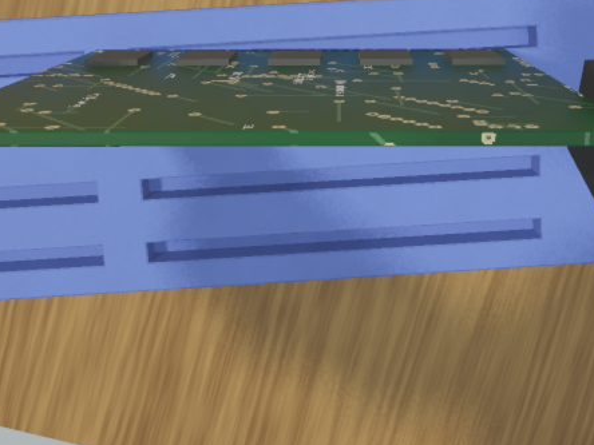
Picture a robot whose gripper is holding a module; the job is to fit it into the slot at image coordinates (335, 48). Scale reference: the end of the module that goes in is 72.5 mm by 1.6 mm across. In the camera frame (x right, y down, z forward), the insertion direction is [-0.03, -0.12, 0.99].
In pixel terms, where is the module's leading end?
(299, 53)
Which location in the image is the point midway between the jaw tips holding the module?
(277, 104)
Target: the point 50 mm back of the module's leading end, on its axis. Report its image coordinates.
(275, 111)
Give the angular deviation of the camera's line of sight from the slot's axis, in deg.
5 deg
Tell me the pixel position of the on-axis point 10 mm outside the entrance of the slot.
(336, 52)
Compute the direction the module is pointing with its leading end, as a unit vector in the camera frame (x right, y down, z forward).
[0.01, -0.16, 0.99]
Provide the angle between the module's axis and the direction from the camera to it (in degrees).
8 deg
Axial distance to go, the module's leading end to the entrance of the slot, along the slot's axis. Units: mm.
Hard to tell from nearly end-on: about 1 to 15 mm. A side view would settle it.
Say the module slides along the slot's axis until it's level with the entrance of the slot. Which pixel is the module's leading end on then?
(300, 51)
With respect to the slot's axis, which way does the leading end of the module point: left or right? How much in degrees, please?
right, 2 deg
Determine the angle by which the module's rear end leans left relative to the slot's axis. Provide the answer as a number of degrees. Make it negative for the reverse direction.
2
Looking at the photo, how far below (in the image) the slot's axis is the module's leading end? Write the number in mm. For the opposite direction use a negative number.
1
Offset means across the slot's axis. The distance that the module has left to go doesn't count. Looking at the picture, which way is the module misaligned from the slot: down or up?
Down
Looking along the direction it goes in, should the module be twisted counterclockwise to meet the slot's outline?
Yes.
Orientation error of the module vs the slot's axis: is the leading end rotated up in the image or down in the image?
up
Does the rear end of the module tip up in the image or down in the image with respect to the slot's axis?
down
